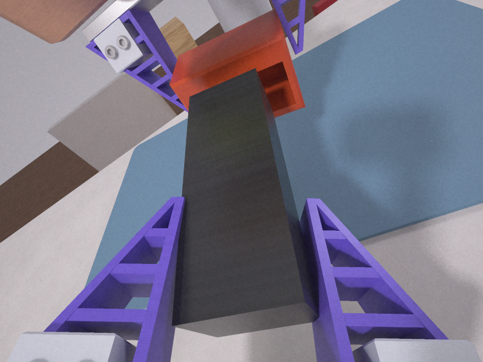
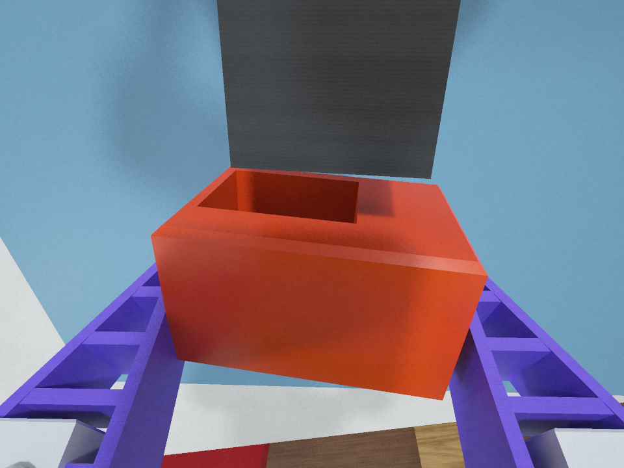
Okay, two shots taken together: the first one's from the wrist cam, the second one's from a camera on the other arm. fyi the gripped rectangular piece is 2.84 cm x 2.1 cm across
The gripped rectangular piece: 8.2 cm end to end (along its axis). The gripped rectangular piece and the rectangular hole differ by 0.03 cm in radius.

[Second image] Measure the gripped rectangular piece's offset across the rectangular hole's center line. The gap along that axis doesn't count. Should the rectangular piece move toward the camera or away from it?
away

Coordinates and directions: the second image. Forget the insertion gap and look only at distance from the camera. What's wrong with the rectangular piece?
Too close to the camera.

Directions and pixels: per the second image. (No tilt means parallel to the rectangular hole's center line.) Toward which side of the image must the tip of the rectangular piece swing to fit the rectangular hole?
Left

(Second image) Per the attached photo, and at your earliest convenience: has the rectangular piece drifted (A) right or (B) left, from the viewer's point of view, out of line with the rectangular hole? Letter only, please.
A

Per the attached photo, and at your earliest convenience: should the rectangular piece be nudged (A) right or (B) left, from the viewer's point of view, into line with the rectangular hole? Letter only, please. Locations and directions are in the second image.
B

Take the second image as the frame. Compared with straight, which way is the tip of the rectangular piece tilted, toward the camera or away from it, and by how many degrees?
Toward the camera, 3.6°

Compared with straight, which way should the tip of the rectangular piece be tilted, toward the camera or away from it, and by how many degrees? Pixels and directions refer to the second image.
Away from the camera, 3.6°

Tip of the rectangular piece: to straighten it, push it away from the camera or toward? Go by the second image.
Away
